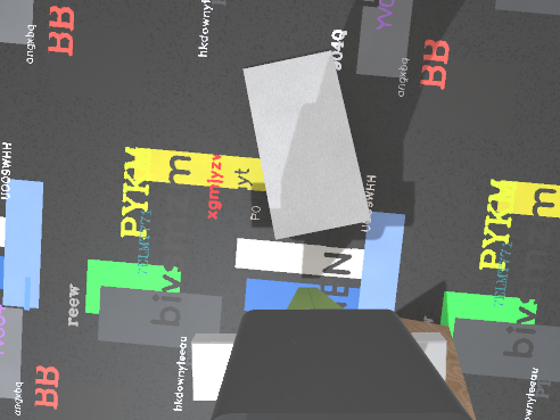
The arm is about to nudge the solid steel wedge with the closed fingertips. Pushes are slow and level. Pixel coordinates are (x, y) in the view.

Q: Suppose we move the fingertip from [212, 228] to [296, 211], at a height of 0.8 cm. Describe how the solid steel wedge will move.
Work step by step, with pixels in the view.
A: In the view, it goes mostly right.
The center of mass is at [308, 163].
The push's line passes below the center of mass.
Pushing right, below the center of mass, turns it counterclockwise.
Answer: It slides, and turns counterclockwise by about 15° (seen from above).
